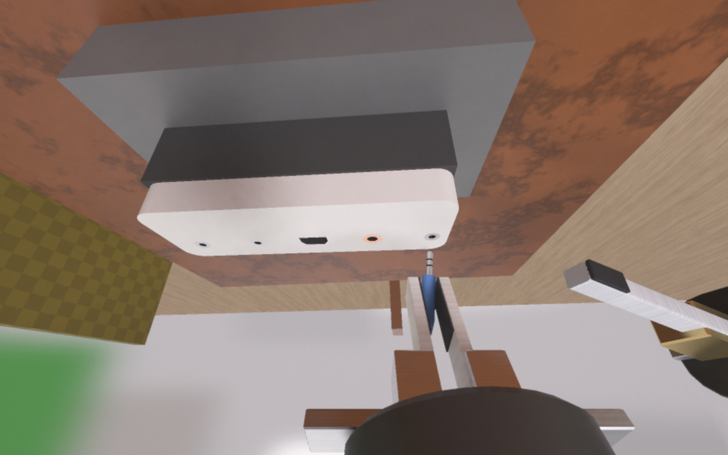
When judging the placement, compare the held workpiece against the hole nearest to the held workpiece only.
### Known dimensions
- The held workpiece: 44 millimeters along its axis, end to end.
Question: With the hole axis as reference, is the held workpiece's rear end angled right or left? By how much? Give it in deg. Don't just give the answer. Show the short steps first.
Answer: Tip at (429, 252)
30 mm back along its center line: (427, 306)
If it were straight, that would be at (436, 306)
The difference has a component of 8.5 px left
At about 1.99 px/mm, that's 8.5 / 1.99 = 4.3 mm
Its rear end leans asin(4.3 / 30) = 8° that way, so its tip points right
Final answer: left, 8°
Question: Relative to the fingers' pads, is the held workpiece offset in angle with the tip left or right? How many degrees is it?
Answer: right, 8°
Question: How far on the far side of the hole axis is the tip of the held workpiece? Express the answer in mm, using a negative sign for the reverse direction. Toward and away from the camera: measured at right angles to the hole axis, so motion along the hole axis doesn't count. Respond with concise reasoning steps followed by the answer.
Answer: Tip at (429, 252), hole at (432, 236)
Gap along the axis ≈ 4.2 mm
Pushed straight in, it lands at (429, 245)
Its miss has a component of 8.1 px to the far side
Scale that way ≈ 0.77 px/mm
Offset = 8.1 / 0.77 = 10.5 mm
Final answer: +10.5
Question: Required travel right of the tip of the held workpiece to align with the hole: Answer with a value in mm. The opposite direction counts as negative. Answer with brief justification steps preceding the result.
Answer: Tip at (429, 252), hole at (432, 236)
Gap along the axis ≈ 4.2 mm
Pushed straight in, it lands at (429, 245)
Its miss has a component of 4.0 px left
Scale that way ≈ 1.86 px/mm
Offset = 4.0 / 1.86 = 2.2 mm
Final answer: +2.2
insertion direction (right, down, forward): [0.00, -0.88, 0.48]
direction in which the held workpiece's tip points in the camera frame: [0.13, -0.90, 0.41]
